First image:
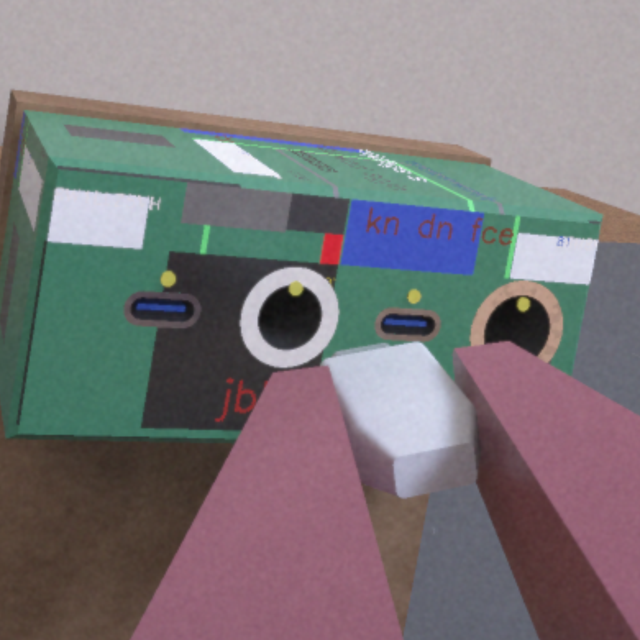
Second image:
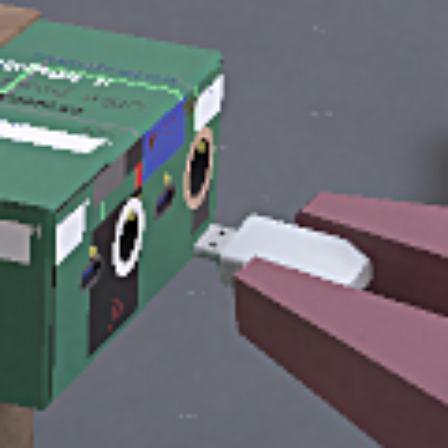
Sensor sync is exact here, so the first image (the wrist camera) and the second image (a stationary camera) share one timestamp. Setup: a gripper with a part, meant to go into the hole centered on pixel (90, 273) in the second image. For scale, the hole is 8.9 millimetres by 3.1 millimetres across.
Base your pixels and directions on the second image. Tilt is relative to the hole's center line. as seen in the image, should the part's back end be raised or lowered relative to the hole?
it should be raised.
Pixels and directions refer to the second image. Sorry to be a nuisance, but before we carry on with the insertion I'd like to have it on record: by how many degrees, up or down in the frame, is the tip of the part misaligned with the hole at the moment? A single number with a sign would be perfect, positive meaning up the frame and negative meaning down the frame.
+4°
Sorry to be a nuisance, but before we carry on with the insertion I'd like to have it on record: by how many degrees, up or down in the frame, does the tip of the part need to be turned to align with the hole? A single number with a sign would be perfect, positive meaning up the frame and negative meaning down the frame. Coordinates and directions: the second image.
-4°
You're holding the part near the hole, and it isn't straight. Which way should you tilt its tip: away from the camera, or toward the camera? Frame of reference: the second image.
toward
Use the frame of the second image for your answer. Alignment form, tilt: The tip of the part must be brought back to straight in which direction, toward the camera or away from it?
The tip must be brought back 8° toward the camera.
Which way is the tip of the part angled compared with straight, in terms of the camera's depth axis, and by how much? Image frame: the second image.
Away from the camera, 8°
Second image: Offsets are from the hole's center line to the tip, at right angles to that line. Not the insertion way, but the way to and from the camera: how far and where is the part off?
22.3 mm too far from the camera
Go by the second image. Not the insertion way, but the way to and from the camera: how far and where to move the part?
22.3 mm closer to the camera
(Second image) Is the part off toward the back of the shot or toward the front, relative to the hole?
Toward the back
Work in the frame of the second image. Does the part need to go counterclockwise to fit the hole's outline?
No
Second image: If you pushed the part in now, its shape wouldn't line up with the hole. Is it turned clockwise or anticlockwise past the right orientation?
It's turned anticlockwise past it.
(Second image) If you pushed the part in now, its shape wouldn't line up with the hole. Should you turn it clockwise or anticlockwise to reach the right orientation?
Turn it clockwise.
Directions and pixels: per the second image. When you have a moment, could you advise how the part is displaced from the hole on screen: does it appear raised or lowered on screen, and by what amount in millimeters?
Raised, 9.8 mm
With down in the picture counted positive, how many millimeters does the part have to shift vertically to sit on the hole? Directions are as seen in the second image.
9.8 mm
